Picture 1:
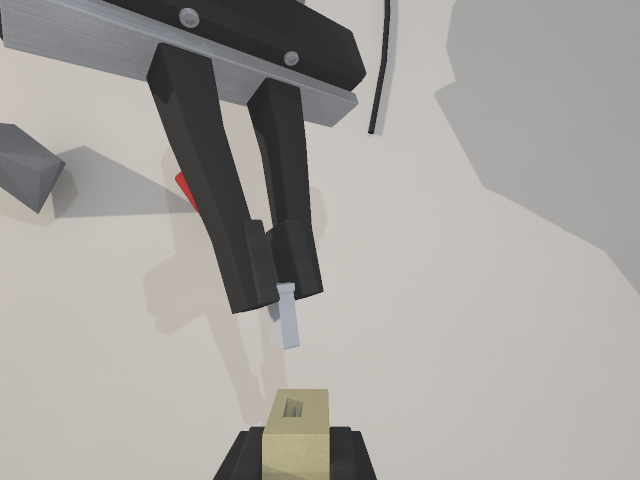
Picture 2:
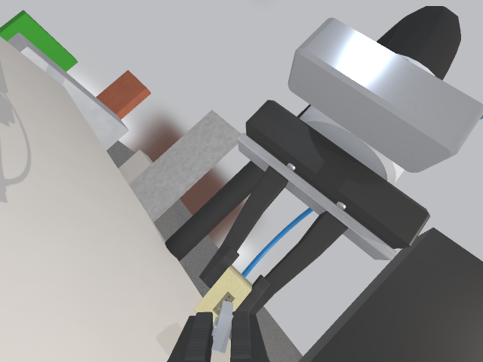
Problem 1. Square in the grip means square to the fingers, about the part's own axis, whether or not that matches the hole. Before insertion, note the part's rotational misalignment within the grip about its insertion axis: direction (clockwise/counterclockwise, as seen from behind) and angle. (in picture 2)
Clockwise, 15°

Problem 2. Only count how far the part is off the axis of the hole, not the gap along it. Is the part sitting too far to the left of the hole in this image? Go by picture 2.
No

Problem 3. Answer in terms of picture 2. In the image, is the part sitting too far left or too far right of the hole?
Right

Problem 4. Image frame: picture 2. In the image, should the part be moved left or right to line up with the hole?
Left

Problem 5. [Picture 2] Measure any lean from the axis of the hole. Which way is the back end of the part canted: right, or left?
It's canted right.

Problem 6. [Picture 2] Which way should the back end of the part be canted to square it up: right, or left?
It should be canted left.

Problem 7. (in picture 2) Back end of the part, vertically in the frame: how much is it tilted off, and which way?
6°, down

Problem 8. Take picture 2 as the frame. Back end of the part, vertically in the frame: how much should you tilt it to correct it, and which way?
6°, up

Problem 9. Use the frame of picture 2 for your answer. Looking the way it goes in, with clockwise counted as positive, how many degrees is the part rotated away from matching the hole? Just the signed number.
-27
